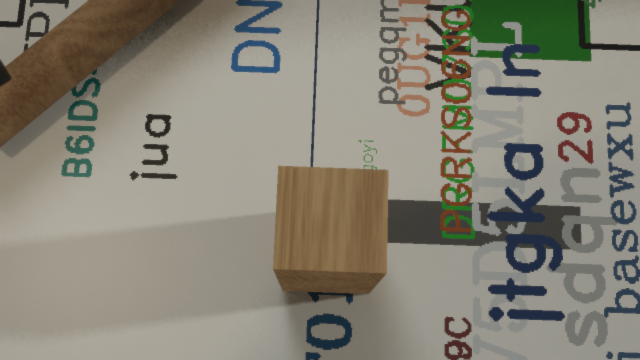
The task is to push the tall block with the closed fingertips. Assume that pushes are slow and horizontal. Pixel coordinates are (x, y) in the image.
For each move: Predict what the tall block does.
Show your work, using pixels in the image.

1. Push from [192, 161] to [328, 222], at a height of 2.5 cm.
Center of mass: [329, 237]
Looking along the push, its line passes 0.6 cm left of the center of mass.
Pushing on the left turns it clockwise.
Answer: It slides, and turns clockwise by about 50° (seen from above).
